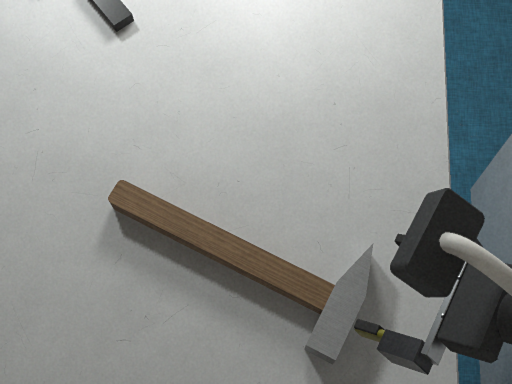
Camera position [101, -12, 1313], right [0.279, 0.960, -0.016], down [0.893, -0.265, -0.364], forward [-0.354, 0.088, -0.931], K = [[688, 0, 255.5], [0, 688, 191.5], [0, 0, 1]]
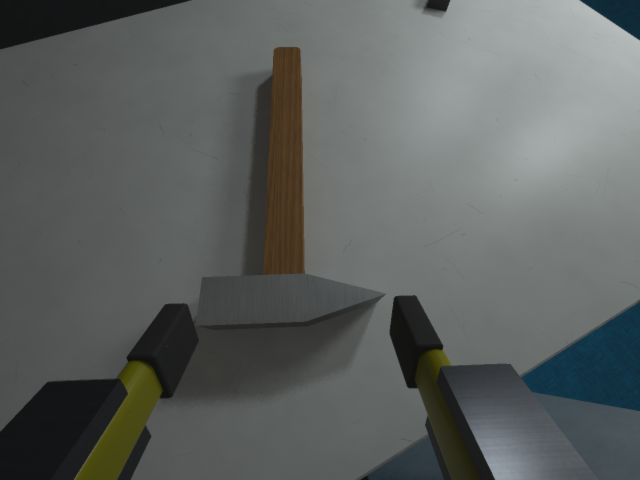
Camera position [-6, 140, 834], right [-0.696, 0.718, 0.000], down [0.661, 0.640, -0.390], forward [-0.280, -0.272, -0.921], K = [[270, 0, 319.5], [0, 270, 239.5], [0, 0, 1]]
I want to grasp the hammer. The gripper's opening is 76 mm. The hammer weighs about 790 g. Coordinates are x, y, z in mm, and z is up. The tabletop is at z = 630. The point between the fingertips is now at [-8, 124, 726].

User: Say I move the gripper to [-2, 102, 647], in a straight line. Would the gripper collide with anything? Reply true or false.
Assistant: true

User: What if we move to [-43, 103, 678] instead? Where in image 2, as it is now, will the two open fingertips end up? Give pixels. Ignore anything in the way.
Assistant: [255, 263] and [380, 259]

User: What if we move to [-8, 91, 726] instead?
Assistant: [147, 266] and [329, 260]

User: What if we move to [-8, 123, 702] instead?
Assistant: [215, 326] and [377, 321]

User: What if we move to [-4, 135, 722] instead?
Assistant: [207, 354] and [405, 346]
